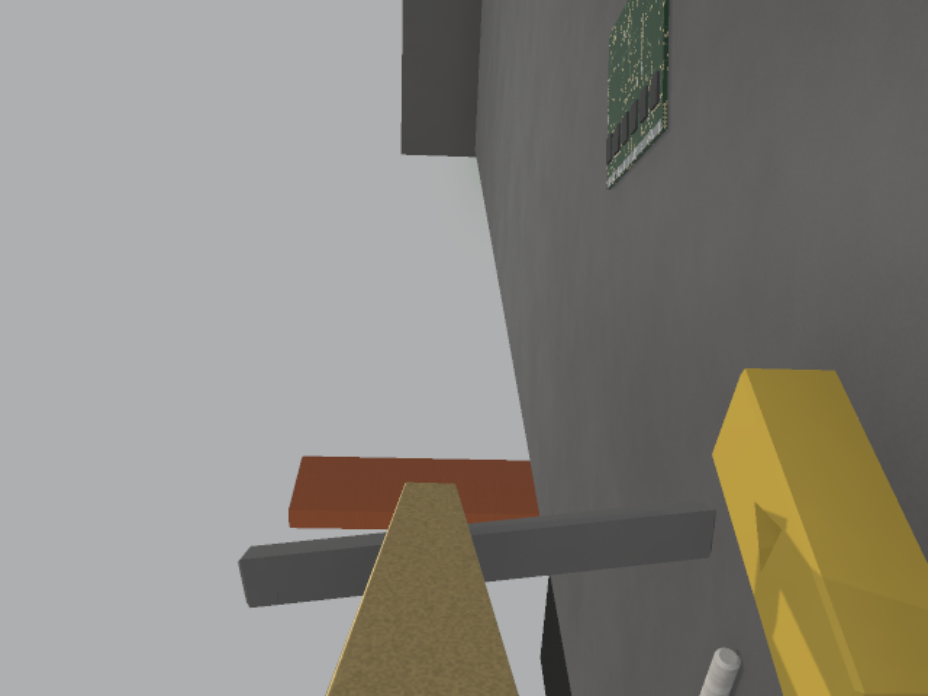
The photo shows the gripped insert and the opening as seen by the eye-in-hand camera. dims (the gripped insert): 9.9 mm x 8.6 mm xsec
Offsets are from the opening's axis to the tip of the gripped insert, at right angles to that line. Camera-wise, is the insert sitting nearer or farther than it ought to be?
nearer

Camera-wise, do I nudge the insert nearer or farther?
farther

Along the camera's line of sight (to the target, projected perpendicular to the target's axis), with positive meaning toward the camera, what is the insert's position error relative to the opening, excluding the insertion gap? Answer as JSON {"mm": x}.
{"mm": 5.2}

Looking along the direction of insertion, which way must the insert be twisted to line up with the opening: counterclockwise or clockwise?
clockwise

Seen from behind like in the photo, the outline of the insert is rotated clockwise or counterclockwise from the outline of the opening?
counterclockwise

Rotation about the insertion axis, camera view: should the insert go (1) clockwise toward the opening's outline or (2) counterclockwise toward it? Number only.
1

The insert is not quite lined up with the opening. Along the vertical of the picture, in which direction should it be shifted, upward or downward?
Downward

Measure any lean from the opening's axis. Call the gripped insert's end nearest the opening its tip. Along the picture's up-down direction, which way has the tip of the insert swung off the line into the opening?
Upward

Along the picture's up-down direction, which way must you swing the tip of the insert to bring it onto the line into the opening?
Downward

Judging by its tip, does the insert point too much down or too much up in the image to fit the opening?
up
